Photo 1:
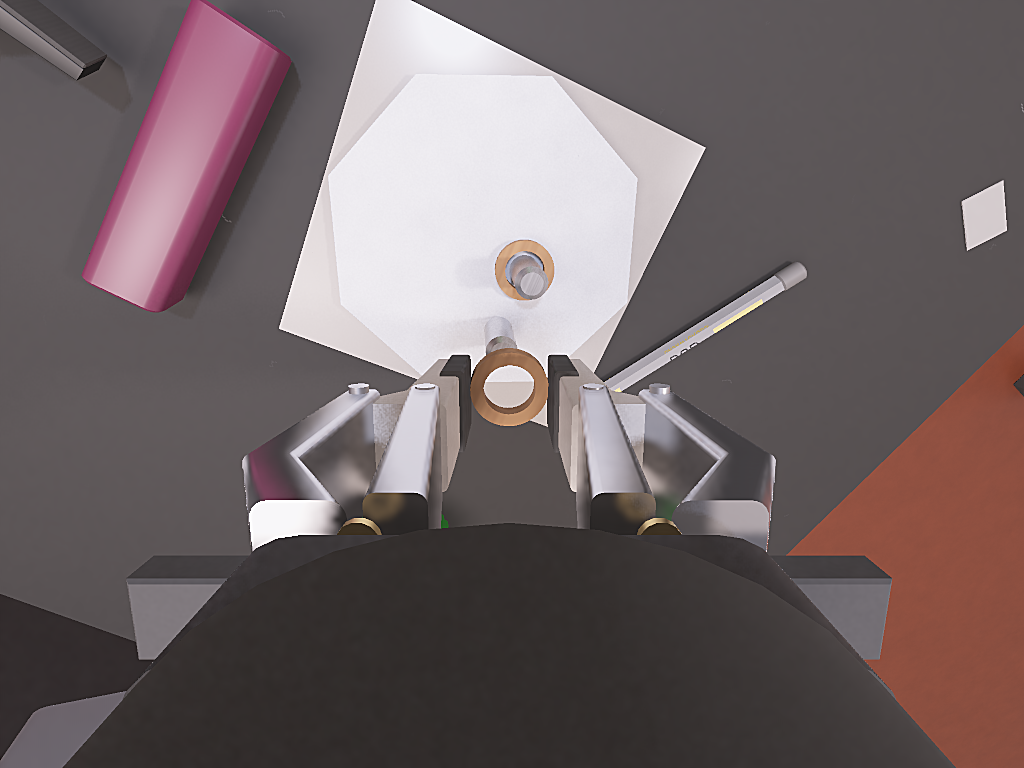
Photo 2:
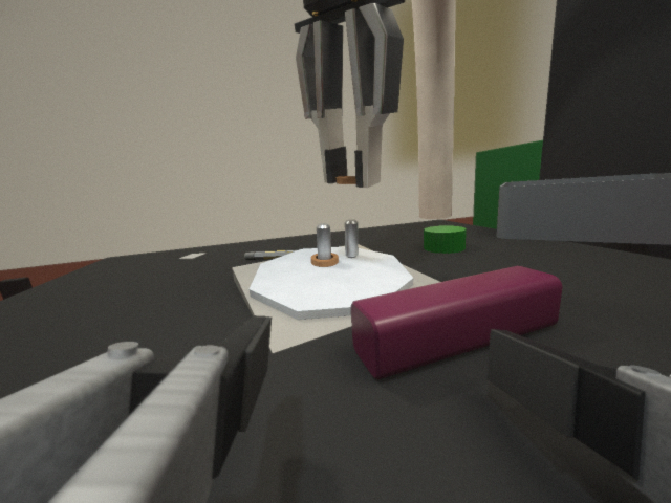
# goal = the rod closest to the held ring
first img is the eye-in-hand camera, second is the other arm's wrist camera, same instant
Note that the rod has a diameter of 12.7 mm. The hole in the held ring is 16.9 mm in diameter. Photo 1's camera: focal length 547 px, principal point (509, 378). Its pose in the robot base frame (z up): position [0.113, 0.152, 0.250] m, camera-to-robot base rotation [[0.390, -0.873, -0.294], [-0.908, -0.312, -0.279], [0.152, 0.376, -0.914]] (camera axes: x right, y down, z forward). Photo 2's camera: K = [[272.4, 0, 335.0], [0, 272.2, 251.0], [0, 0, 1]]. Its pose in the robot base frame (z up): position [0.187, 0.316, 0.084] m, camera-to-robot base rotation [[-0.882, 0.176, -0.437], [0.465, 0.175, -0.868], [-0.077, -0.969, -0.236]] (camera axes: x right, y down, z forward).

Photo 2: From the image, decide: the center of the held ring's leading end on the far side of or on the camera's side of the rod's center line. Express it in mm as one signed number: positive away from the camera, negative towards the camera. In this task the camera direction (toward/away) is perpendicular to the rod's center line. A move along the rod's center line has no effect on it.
0.5
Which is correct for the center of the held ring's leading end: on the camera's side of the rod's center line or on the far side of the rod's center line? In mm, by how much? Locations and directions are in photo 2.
far side, 0.5 mm
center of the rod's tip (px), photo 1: (502, 353)
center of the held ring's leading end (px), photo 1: (508, 384)
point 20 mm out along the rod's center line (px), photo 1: (504, 370)
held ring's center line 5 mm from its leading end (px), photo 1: (509, 389)
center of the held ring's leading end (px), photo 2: (350, 183)
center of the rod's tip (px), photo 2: (351, 220)
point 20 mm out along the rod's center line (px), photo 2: (351, 198)
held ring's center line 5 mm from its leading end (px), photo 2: (350, 177)
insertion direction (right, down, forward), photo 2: [0.03, 0.95, 0.32]
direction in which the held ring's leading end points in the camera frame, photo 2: [0.03, 0.95, 0.32]
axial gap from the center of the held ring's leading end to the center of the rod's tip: 33.6 mm
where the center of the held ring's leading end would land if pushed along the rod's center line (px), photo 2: (351, 220)
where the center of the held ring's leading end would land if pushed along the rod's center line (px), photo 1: (503, 353)
